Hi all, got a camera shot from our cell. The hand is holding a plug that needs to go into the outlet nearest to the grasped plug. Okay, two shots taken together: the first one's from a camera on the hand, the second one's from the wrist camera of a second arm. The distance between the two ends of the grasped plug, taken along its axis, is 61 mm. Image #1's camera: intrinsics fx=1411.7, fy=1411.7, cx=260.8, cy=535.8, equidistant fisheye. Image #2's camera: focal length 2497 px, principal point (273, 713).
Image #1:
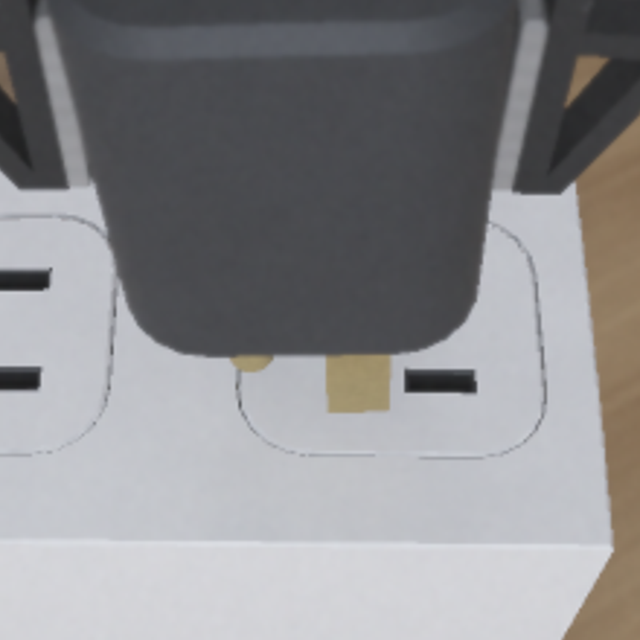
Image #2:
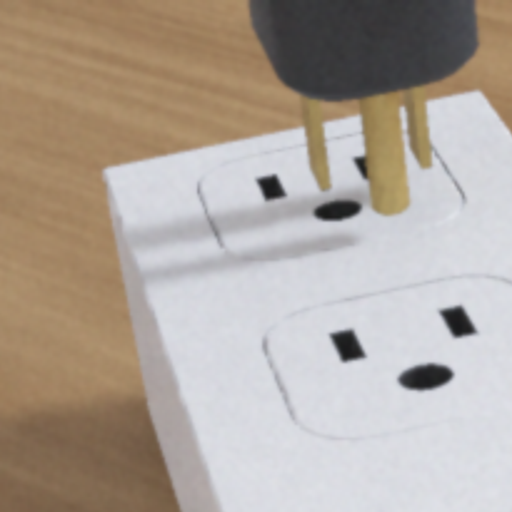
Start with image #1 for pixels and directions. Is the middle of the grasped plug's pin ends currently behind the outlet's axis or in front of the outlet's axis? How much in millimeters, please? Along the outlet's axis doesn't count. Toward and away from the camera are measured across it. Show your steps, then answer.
Image #1: bottom at (308, 354), outlet at (391, 329)
Image #2: bottom at (380, 187), outlet at (328, 192)
Let g be the gap along the axis, d the offset away from image #1's camera, and s the offset to the right in image #1
s ≈ -8.6 mm
In image #1 it looks -3.8 mm out along the axis: 0.52 g + 0.86 d + 0.05 s = -3.8
In image #2 it looks -0.4 mm out along the axis: 0.92 g - 0.02 d + 0.4 s = -0.4
Solving: g = 3.2 mm, d = -5.8 mm
=> In front, 5.8 mm
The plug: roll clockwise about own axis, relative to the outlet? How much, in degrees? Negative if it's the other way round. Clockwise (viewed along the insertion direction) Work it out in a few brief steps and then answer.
Across its bottom, its midline runs from (229, 355) to (386, 353)
Matched to the outlet, that would run from (229, 355) to (386, 353)
So it's rolled about 0°
=> 0
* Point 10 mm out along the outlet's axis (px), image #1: (397, 279)
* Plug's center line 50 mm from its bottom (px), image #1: (287, 25)
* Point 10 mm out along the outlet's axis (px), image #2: (317, 117)
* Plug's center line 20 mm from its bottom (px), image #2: (362, 32)
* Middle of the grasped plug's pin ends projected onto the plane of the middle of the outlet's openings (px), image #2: (383, 212)
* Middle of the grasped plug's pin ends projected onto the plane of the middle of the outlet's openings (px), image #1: (307, 369)
